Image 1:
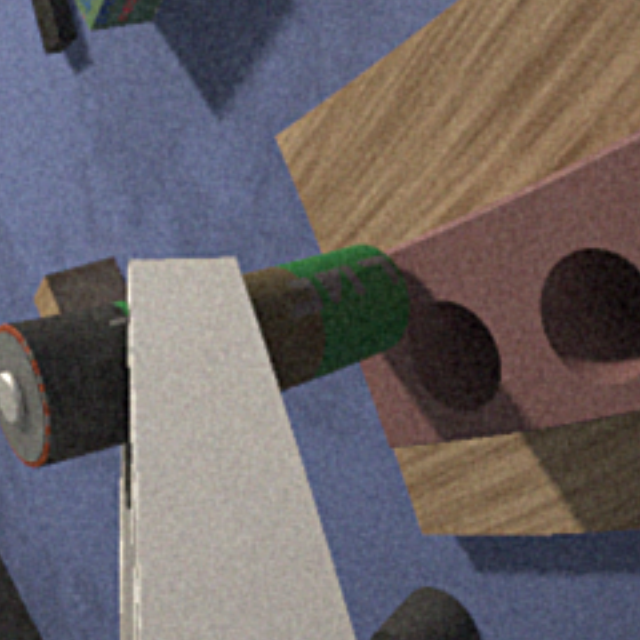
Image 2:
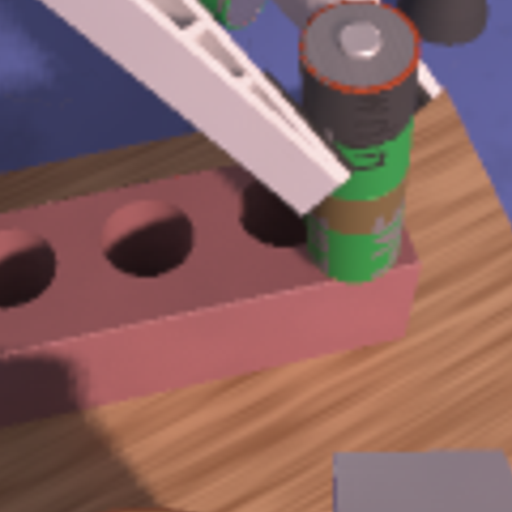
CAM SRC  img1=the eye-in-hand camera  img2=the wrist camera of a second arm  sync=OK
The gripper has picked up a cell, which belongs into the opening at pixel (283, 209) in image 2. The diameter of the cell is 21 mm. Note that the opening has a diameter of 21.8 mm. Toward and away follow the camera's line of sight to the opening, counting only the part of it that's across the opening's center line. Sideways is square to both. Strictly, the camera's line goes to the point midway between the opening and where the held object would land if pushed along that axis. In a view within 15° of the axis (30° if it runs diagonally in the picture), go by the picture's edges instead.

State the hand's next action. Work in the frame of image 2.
Swing the cell's back end 3 degrees to the right and 6 degrees away from the viewer, pivoting on its tip. Shift the cell 16.5 mm to the left and 10.4 mm away from the viewer. Then push it straight in.
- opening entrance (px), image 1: (453, 357)
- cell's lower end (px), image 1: (367, 298)
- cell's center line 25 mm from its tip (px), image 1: (266, 331)
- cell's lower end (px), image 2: (353, 242)
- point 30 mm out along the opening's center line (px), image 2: (287, 124)
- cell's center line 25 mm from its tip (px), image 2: (355, 183)
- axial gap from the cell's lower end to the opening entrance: 3.9 mm
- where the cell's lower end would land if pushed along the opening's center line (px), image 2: (352, 252)
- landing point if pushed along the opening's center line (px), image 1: (382, 292)
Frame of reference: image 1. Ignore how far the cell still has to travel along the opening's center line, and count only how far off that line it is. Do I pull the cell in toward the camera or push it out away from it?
Pull it in toward the camera, 9.3 mm.
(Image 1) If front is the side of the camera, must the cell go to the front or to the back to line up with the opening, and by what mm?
To the front, 9.3 mm.
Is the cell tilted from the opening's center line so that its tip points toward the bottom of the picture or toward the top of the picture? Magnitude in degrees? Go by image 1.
4 degrees down
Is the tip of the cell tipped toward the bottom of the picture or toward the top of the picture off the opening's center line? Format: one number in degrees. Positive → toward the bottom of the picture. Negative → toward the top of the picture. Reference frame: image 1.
4
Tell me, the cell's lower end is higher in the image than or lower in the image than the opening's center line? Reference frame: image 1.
higher
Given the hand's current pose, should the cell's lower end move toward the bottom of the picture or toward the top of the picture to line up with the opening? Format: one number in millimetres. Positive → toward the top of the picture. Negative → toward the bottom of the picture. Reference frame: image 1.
-17.2
